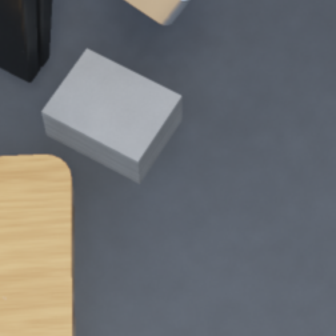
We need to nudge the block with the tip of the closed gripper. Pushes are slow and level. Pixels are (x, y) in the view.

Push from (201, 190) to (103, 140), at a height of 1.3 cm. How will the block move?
It slides, and turns clockwise by about 20° (seen from above).
